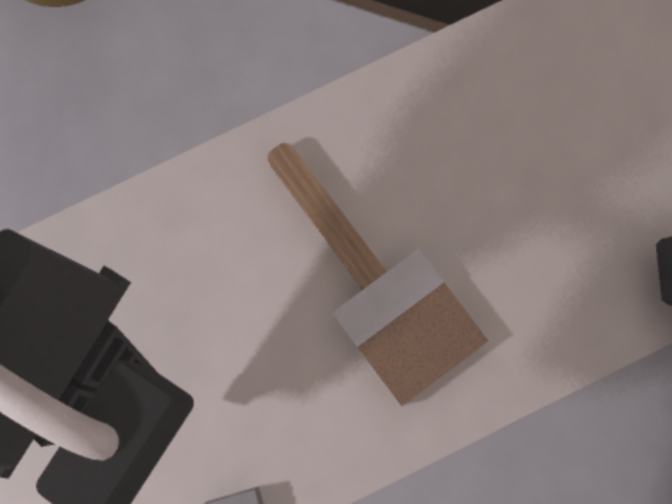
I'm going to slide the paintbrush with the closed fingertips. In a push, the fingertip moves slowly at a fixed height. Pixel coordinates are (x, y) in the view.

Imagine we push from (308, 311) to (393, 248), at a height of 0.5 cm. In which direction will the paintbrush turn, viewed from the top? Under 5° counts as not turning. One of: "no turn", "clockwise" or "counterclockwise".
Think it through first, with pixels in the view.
In the view, it goes mostly right.
The center of mass is at (381, 290).
The push's line passes above the center of mass.
Pushing right, above the center of mass, turns it clockwise.
Answer: clockwise
